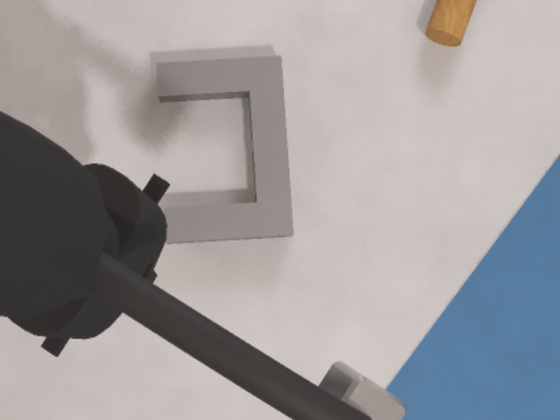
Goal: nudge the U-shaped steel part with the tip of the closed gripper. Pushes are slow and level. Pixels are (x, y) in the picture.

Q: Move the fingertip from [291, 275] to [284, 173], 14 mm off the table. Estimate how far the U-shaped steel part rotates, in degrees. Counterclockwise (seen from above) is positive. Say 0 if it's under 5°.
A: 18
